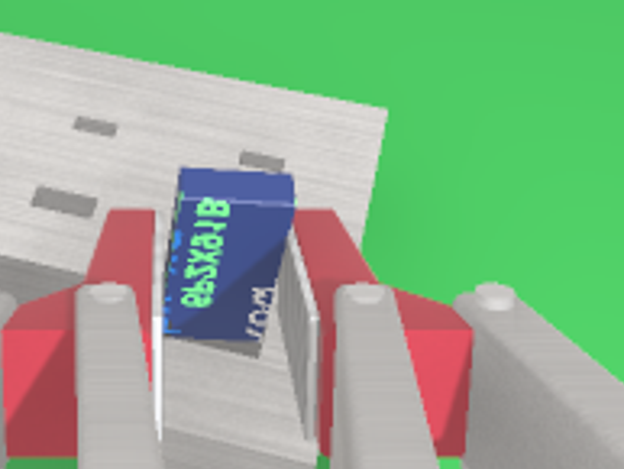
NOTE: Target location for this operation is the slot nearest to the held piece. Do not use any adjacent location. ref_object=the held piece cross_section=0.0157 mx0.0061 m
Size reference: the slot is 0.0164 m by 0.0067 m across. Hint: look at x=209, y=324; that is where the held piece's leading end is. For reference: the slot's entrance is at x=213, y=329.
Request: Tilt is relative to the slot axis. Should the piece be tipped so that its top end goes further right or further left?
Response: left

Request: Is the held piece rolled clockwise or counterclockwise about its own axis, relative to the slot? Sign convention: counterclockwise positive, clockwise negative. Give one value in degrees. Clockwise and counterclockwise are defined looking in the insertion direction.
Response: 15.3

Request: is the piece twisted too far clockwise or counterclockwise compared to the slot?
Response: counterclockwise

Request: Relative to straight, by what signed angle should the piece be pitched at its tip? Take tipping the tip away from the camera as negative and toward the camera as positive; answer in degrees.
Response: -4.3°

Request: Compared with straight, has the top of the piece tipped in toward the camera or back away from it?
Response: It has tipped 4.3 degrees back away from the camera.

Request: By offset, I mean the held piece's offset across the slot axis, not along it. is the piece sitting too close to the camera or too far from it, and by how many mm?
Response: too close to the camera, 3.7 mm

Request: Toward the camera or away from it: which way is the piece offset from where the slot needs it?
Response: Toward

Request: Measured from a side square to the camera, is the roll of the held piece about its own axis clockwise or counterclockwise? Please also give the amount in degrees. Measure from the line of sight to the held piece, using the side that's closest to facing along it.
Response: counterclockwise, 11.2°

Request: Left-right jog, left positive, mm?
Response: -0.8 mm

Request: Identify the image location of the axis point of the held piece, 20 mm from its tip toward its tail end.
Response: x=225, y=243

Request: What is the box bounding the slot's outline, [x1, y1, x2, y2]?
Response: [159, 301, 267, 358]

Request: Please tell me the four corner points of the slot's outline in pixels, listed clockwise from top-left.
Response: x=170, y=301, x=267, y=323, x=258, y=358, x=159, y=335

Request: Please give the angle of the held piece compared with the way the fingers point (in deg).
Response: 60.2°

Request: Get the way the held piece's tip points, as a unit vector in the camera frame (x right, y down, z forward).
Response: [-0.10, 0.69, 0.71]

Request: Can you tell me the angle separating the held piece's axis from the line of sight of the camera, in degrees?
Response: 35.9°

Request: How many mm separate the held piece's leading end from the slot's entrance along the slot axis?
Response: 7.5 mm

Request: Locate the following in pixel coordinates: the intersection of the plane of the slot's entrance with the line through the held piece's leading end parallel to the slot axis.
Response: x=207, y=349

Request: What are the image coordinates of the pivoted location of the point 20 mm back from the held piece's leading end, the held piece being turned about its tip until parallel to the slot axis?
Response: x=212, y=251

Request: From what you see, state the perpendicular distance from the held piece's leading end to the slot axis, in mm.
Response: 3.8 mm

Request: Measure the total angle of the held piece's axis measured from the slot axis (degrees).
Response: 6.7°
